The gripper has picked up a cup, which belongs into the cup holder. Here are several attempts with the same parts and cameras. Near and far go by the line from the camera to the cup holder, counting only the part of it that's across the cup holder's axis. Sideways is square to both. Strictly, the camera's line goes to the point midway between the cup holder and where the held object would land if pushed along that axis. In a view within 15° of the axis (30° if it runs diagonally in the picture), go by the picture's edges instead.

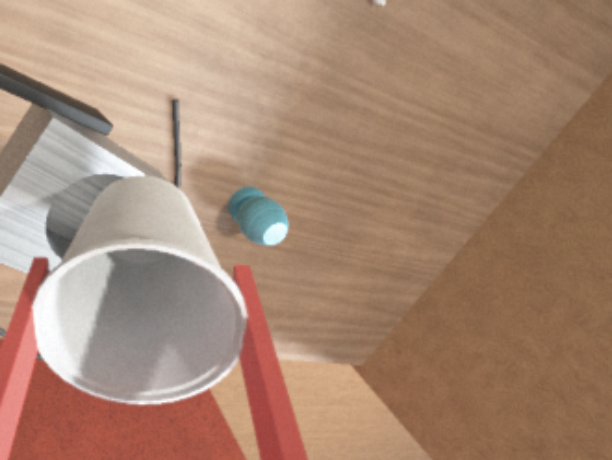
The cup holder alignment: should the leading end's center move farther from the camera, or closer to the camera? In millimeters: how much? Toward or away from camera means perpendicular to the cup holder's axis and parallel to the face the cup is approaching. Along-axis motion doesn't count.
Farther, 2.0 mm

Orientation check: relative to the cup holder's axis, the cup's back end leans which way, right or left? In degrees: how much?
Left, 19.0 degrees

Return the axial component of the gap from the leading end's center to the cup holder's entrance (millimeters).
15.4 mm

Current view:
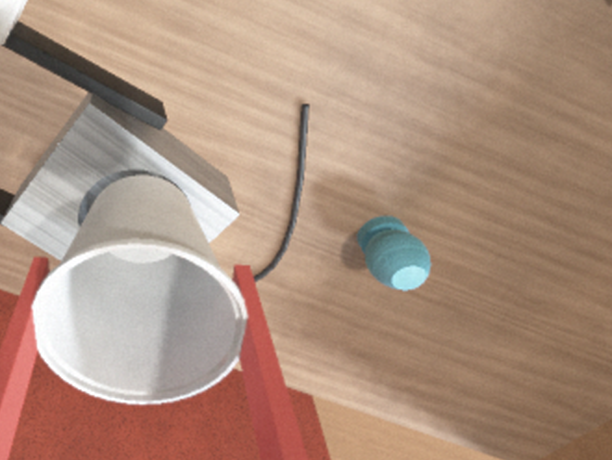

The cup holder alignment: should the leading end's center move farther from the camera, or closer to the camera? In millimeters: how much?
Farther, 1.5 mm

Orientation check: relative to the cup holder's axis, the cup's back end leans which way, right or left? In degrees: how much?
0.0 degrees

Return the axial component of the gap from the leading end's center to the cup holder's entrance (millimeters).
2.2 mm

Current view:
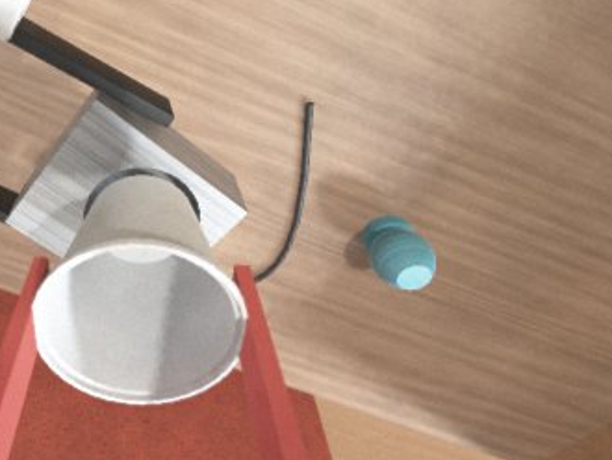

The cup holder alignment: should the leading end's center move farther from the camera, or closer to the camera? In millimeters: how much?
0.0 mm

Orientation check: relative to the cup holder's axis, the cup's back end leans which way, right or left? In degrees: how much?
0.0 degrees

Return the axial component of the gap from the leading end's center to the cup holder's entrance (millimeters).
0.7 mm

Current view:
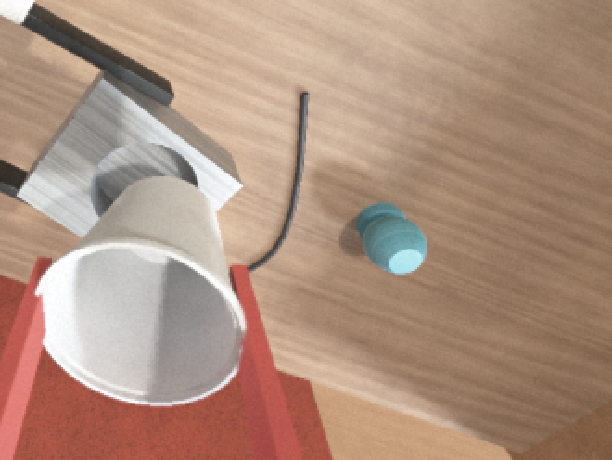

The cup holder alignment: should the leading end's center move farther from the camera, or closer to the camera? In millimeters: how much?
Closer, 2.5 mm

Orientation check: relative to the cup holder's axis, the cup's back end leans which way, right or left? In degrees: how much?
Left, 9.2 degrees

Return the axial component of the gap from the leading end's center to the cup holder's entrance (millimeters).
15.6 mm

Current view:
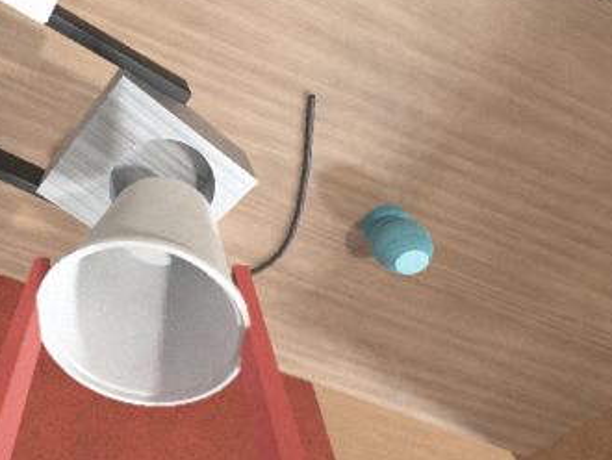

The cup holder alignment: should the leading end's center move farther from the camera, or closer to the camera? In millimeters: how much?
Closer, 2.5 mm

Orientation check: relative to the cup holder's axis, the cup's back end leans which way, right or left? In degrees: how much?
Left, 7.4 degrees

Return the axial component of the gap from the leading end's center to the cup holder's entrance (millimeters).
19.9 mm

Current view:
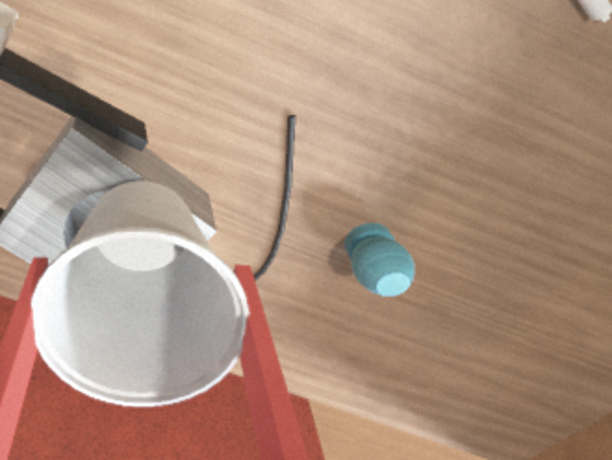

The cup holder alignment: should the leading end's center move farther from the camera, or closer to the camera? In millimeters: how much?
Farther, 8.1 mm

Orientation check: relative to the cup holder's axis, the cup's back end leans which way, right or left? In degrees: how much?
0.0 degrees

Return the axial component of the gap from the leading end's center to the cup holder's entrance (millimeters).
5.4 mm
